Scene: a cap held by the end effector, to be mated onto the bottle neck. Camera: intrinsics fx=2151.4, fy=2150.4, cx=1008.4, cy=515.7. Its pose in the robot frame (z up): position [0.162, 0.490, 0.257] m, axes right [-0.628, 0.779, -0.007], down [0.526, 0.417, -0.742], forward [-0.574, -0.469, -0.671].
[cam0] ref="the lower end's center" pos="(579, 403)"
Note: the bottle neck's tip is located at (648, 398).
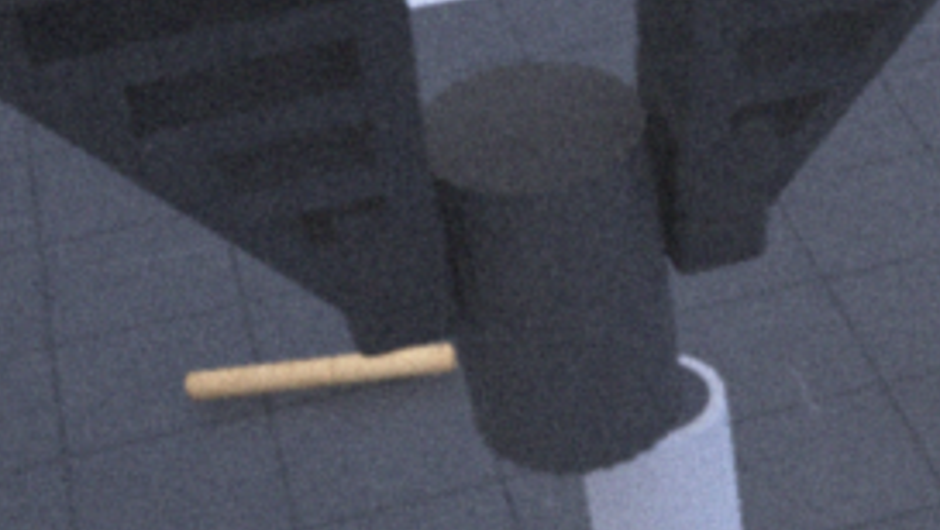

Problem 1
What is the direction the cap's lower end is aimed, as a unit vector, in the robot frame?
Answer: [-0.03, -0.04, -1.00]

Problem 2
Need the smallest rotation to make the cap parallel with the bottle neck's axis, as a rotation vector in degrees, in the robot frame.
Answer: [2, -2, 0]

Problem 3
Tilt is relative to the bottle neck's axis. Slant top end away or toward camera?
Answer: away

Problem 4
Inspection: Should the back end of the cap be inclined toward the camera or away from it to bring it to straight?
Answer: The back end should be inclined 3° away from the camera.

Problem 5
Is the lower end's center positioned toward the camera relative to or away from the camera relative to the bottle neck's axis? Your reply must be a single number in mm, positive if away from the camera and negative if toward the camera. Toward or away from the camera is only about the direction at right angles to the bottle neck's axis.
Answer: -0.1

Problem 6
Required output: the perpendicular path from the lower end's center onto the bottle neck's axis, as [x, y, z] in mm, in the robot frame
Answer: [-4.7, 3.4, 0.0]

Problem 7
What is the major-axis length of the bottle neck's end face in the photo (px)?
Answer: 154 px

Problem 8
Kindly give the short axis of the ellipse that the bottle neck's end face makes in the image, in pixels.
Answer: 94 px

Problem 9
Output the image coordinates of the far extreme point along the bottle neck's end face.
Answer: (639, 352)

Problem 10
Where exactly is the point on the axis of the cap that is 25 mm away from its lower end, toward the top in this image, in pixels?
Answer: (536, 164)

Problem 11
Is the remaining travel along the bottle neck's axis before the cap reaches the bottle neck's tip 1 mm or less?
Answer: Yes

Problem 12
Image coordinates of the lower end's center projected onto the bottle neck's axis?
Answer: (647, 392)

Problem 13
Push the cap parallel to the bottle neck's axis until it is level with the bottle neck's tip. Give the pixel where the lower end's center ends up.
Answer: (580, 409)

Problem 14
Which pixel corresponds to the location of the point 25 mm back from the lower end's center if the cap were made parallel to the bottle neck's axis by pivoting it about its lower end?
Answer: (534, 155)

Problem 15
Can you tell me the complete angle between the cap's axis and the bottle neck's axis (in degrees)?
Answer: 3°

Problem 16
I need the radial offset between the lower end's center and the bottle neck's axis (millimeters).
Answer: 5.8 mm
